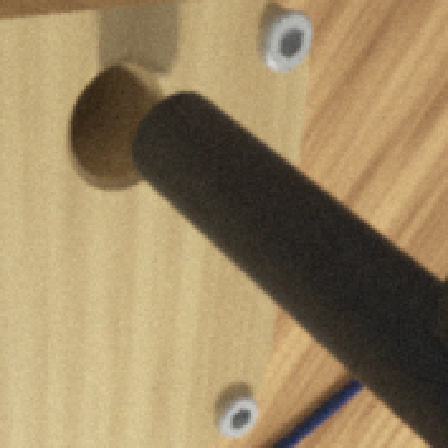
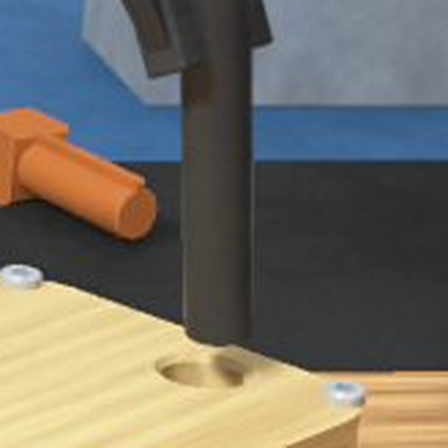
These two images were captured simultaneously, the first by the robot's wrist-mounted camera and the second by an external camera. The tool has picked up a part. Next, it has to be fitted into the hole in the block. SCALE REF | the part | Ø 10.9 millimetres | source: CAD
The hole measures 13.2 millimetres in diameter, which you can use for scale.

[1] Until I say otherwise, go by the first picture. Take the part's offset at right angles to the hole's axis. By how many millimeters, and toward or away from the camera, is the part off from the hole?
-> 1.7 mm away from the camera.

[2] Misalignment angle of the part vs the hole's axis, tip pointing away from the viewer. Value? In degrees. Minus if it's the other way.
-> -6

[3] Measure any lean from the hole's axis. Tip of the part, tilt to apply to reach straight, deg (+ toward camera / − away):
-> -6°

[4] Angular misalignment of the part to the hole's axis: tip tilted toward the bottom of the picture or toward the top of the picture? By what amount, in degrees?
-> Up, 10 degrees

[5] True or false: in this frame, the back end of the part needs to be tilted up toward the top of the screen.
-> True
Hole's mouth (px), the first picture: (123, 125)
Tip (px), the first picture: (173, 138)
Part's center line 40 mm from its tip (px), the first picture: (416, 345)
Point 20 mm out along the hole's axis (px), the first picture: (224, 172)
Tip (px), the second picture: (219, 328)
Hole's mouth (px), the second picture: (203, 370)
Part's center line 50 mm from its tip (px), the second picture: (215, 37)
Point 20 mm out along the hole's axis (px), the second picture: (217, 249)
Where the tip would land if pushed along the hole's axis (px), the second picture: (214, 373)
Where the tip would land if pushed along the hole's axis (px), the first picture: (138, 122)

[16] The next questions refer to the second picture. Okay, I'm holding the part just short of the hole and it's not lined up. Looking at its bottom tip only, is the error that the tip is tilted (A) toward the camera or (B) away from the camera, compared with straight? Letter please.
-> B

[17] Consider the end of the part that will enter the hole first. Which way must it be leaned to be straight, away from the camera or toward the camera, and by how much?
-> Toward the camera, 10°

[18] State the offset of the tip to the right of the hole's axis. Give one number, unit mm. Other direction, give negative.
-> 1.7

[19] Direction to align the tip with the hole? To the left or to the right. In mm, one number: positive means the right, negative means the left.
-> -1.7
